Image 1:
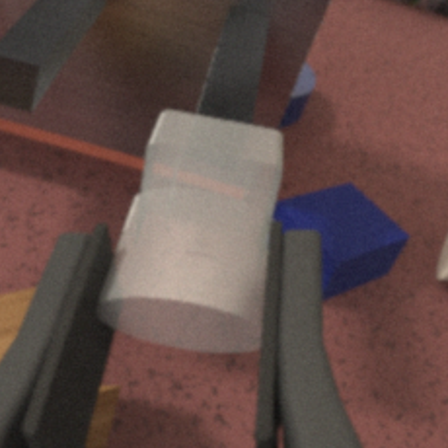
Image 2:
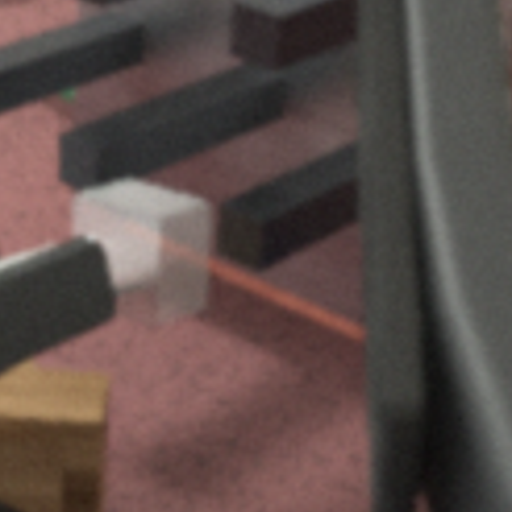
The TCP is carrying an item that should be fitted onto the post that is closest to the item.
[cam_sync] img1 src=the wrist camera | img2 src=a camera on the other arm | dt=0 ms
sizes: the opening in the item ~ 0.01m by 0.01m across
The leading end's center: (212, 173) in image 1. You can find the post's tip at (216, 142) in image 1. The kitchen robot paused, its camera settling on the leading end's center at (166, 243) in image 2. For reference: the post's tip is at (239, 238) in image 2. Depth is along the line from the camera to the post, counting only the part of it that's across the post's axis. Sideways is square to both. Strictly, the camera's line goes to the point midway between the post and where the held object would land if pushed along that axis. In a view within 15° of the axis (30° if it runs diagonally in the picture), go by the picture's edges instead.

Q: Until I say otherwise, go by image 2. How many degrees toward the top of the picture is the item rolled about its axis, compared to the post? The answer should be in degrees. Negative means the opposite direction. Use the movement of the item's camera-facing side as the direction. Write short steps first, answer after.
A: Across its leading end, its midline runs from (164, 297) to (168, 189)
Matched to the post, that would run from (159, 294) to (173, 191)
So it's rolled about 7° toward the top of the picture
Answer: +7
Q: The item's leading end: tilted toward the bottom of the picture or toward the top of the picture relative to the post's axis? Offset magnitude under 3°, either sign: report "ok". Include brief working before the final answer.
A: Leading end at (166, 243)
10 mm back along its center line: (121, 258)
If it were straight, that would be at (121, 265)
The difference has a component of 5.8 px toward the top of the picture
At about 6.69 px/mm, that's 5.8 / 6.69 = 0.9 mm
Its back end leans asin(0.9 / 10) = 5° that way, so its leading end points toward the bottom of the picture
Answer: down
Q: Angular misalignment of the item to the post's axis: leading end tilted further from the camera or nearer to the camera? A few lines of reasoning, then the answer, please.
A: Leading end at (166, 243)
10 mm back along its center line: (121, 258)
If it were straight, that would be at (121, 265)
The difference has a component of 2.8 px nearer to the camera
At about 4.4 px/mm, that's 2.8 / 4.4 = 0.6 mm
Its back end leans asin(0.6 / 10) = 3° that way, so its leading end points further from the camera
Answer: further
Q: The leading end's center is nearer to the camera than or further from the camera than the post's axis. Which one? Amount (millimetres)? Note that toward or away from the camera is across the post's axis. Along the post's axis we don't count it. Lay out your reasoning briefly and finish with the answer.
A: Image 2: leading end at (166, 243), post at (239, 238)
Image 1: leading end at (212, 173), post at (216, 142)
Let g be the gap along the axis, d the offset away from image 2's camera, and s the offset downward in image 2
s ≈ -4.2 mm
In image 2 it looks 10.3 mm out along the axis: 0.72 g + 0.7 d + 0.01 s = 10.3
In image 1 it looks 0.4 mm across the axis (right is positive): -0.83 d + 0.56 s = 0.4
Solving: g = 17.6 mm, d = -3.3 mm
Answer: nearer, 3.3 mm
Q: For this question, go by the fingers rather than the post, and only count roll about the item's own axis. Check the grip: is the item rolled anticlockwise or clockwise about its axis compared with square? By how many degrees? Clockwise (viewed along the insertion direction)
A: clockwise, 13°
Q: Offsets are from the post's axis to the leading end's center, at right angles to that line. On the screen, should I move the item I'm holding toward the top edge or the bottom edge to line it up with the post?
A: bottom
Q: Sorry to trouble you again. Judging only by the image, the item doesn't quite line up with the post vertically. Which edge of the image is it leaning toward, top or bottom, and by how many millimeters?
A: Top, 4.2 mm
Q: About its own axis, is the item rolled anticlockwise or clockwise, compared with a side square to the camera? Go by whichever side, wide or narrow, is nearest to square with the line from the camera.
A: clockwise
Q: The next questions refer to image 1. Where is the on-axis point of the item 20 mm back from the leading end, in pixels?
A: (197, 247)
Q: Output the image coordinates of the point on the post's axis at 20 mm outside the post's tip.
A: (201, 211)
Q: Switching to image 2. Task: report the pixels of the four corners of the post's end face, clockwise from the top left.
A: (219, 203), (263, 222), (259, 273), (215, 253)
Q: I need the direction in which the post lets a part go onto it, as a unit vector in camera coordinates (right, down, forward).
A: [0.62, -0.26, 0.74]
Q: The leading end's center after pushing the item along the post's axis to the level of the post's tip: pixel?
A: (240, 208)
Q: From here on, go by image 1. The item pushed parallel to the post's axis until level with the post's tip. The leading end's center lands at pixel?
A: (225, 116)
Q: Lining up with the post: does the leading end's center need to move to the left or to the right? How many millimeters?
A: left, 0.4 mm
